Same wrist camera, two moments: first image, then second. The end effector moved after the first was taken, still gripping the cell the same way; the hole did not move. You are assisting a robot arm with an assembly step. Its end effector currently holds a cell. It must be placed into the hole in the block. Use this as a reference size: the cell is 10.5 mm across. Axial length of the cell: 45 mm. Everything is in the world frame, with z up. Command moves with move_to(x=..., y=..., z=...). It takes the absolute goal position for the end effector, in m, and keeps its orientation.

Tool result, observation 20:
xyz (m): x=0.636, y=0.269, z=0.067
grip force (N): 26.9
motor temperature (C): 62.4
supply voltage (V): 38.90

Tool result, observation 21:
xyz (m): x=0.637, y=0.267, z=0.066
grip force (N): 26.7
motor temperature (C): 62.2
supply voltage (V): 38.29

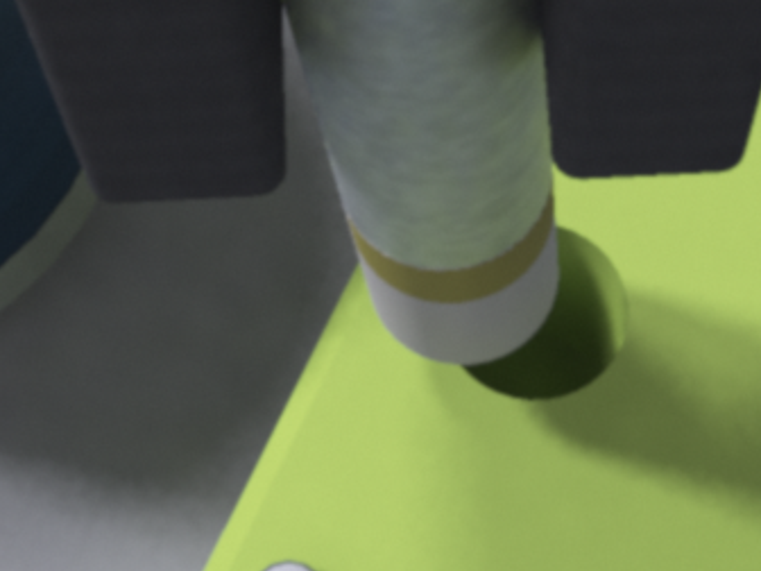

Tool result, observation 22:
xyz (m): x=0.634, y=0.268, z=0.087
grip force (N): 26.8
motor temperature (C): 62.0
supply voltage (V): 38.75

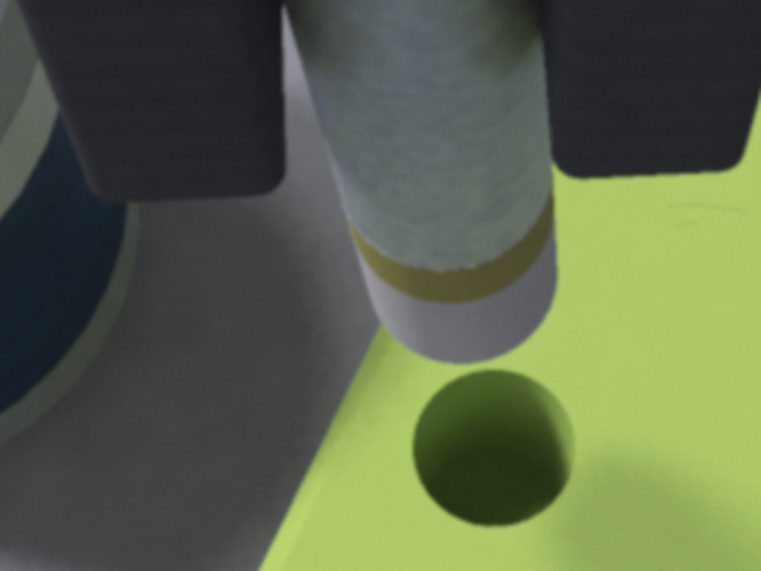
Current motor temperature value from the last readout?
62.0 C
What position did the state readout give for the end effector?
x=0.634, y=0.268, z=0.087
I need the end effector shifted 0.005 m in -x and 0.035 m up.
move_to(x=0.629, y=0.268, z=0.122)
